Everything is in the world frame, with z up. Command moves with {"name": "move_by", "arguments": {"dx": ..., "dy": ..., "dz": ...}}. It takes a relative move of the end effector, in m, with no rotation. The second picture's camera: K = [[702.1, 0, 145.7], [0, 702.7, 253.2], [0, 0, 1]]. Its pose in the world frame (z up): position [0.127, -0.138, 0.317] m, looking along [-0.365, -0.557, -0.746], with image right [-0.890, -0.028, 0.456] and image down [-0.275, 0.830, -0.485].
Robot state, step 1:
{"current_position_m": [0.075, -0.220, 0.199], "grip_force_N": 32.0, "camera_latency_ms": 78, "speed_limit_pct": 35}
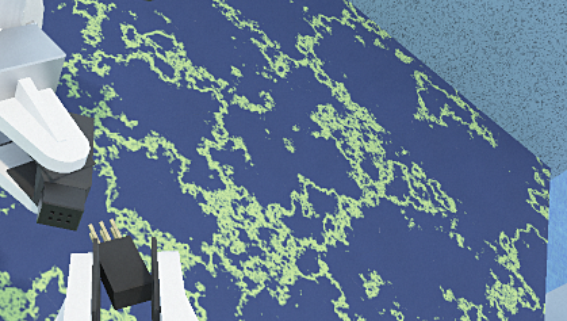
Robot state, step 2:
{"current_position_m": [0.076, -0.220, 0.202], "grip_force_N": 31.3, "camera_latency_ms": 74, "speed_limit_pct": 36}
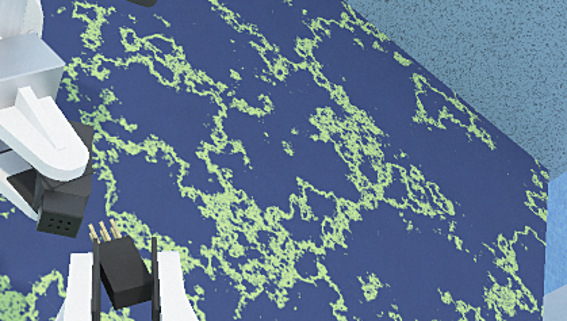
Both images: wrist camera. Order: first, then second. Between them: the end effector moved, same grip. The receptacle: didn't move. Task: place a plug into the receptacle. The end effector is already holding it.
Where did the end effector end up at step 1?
[0.075, -0.220, 0.199]
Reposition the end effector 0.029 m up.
{"name": "move_by", "arguments": {"dx": 0.000, "dy": 0.000, "dz": 0.029}}
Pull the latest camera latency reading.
74 ms
